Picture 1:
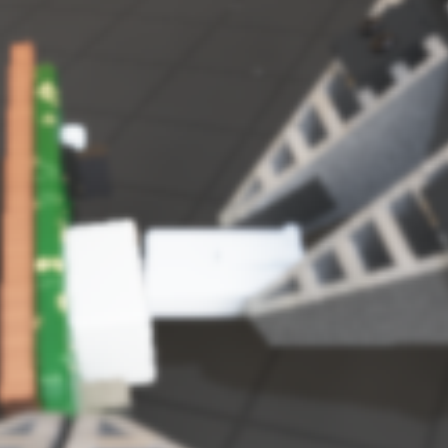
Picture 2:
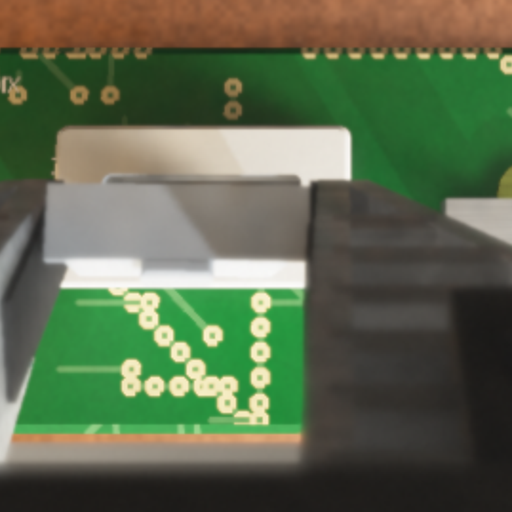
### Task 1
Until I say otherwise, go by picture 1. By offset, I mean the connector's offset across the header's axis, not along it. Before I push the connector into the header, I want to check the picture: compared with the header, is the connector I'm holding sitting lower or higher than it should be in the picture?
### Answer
higher
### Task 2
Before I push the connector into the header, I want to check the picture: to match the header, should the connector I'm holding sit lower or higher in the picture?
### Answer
lower
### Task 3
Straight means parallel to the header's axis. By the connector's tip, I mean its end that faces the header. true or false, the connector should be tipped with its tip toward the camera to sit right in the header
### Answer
true
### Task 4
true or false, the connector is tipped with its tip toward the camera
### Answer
false
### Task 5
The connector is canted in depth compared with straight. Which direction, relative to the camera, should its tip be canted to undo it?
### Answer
Toward the camera
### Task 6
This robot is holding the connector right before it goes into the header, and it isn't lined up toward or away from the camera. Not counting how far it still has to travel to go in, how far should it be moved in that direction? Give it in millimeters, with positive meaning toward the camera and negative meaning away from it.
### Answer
-0.8 mm
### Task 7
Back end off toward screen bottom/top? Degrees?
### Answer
Toward screen bottom, 7°
